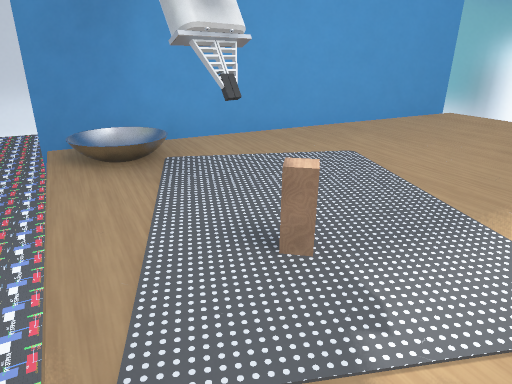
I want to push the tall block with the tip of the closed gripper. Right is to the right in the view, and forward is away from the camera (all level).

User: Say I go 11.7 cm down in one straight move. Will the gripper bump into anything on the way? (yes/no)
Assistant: yes
